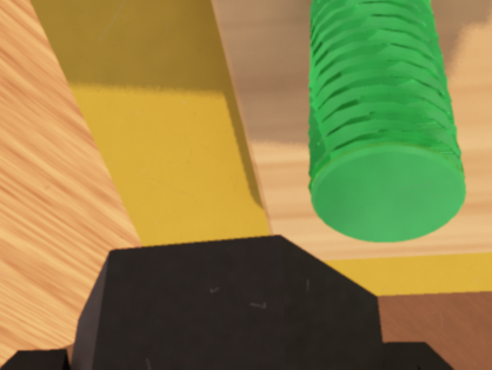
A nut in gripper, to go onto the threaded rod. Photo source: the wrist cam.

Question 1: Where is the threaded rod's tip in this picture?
x=388, y=200

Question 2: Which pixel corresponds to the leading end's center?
x=224, y=305

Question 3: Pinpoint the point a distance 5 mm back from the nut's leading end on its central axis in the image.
x=223, y=356

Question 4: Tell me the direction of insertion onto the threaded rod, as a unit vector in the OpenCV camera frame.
[0.04, -0.68, 0.73]

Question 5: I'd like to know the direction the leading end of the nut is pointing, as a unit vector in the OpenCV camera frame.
[-0.01, -0.75, 0.66]

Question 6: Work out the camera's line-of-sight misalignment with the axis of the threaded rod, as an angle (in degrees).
52

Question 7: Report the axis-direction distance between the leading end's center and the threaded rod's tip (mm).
8.5

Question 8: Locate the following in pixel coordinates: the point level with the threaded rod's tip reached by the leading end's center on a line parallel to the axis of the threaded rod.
x=231, y=232

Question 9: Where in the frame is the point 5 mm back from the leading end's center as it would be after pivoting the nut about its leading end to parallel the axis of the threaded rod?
x=219, y=354

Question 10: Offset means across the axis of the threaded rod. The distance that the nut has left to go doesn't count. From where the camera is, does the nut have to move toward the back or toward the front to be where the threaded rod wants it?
front

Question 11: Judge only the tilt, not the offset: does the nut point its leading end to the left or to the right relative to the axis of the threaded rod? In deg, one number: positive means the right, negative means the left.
-3

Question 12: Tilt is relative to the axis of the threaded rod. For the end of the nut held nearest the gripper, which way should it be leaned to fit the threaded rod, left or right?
left

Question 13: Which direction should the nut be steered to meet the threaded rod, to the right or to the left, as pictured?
It should be steered to the right.

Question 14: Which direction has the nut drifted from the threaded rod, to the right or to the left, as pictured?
It has drifted to the left.

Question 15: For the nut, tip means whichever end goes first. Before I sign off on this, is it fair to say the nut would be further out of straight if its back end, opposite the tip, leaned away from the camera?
Yes

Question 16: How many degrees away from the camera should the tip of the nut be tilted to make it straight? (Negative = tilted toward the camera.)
5°
